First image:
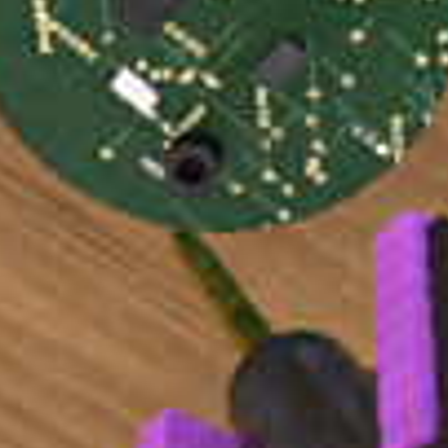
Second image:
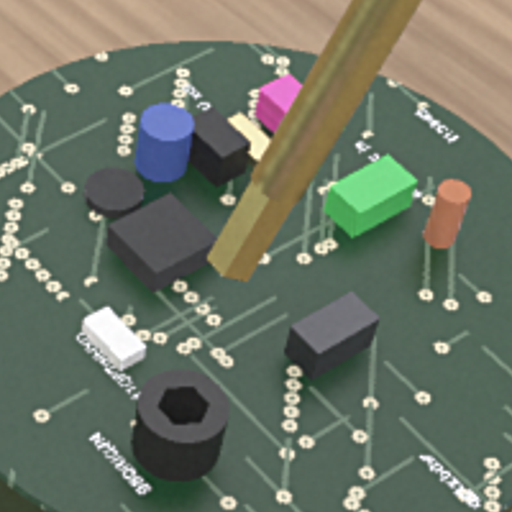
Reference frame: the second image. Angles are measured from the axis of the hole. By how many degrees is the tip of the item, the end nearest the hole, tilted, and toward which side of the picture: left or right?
15.8° to the left

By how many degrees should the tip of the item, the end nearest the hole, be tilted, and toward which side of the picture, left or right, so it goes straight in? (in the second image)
15.8° to the right

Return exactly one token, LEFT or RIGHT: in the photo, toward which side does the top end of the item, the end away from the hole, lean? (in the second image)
RIGHT

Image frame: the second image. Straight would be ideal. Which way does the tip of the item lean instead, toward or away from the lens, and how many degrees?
Toward the lens, 13.1°

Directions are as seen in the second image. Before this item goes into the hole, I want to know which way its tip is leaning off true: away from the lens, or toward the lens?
Toward the lens

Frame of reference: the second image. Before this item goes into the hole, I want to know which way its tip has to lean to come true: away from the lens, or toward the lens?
Away from the lens

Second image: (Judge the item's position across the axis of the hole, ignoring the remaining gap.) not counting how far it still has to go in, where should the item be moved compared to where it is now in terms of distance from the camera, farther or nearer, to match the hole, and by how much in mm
farther, 2 mm

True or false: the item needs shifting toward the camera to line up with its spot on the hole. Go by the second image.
False

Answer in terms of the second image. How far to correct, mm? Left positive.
2 mm
